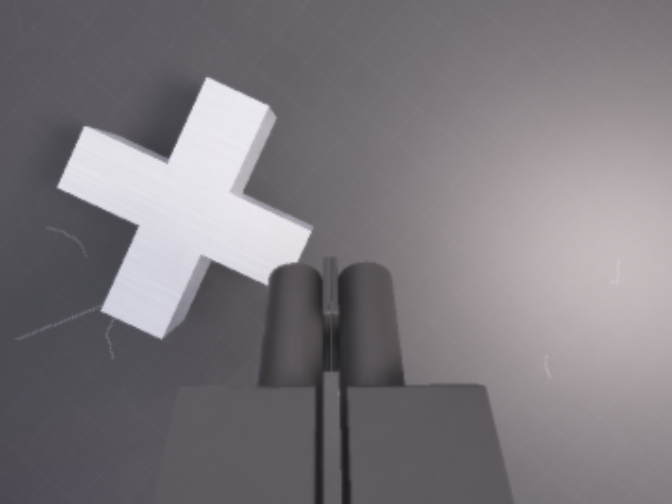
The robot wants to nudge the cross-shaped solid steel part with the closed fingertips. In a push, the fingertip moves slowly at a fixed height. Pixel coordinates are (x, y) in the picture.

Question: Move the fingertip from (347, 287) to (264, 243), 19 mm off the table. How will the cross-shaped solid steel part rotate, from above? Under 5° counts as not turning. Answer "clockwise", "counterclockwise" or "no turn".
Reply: no turn
